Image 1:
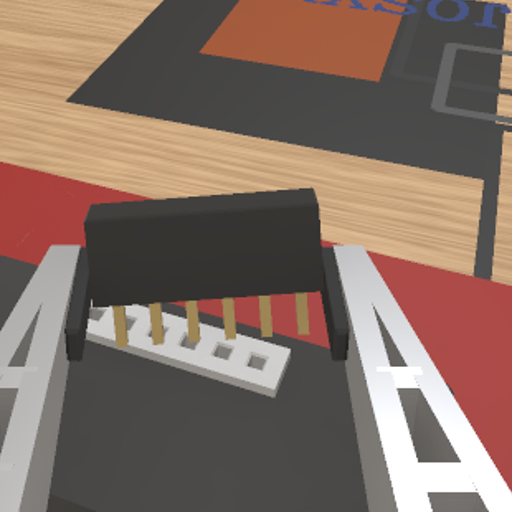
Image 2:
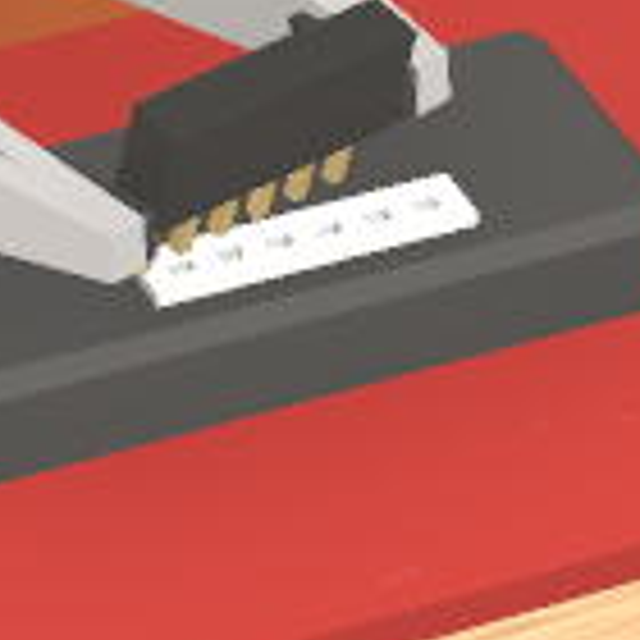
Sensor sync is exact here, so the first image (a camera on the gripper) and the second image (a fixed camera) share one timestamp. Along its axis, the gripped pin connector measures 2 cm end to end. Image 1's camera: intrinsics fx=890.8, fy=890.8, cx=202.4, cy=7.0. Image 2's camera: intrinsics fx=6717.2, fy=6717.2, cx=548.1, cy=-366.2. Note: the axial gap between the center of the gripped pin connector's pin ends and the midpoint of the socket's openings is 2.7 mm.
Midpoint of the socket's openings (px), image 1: [173, 336]
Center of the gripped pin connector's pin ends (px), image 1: [212, 337]
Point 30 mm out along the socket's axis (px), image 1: [169, 161]
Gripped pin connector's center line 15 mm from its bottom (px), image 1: [204, 237]
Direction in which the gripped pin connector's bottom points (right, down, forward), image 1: [0.08, 0.98, 0.16]
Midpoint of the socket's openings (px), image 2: [303, 233]
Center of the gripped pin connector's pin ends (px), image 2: [237, 221]
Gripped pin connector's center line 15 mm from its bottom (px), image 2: [268, 103]
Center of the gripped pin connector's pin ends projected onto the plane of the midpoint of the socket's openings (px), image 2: [238, 245]
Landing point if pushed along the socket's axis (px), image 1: [212, 352]
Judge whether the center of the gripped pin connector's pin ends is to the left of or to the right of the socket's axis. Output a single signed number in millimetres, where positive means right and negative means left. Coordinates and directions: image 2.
-6
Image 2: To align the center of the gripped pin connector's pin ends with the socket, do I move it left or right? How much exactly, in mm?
Right, 6 mm
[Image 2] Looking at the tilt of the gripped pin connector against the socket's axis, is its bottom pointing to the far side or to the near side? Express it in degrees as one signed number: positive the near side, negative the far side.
-8
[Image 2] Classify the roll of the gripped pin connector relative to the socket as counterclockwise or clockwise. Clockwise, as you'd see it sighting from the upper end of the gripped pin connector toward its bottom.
Counterclockwise
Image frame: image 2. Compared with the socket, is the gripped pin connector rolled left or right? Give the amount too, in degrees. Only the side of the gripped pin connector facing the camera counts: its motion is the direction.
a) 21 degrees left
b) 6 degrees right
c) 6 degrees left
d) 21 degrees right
d
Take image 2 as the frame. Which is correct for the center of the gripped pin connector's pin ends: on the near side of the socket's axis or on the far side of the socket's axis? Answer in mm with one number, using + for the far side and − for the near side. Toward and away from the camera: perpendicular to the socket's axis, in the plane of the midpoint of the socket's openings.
-2
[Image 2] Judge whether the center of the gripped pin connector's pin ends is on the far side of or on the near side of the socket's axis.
Near side
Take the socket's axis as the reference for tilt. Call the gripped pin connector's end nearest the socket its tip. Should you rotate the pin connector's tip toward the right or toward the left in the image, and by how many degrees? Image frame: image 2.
Toward the right, 13°
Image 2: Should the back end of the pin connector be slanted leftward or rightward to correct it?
It should be slanted leftward.
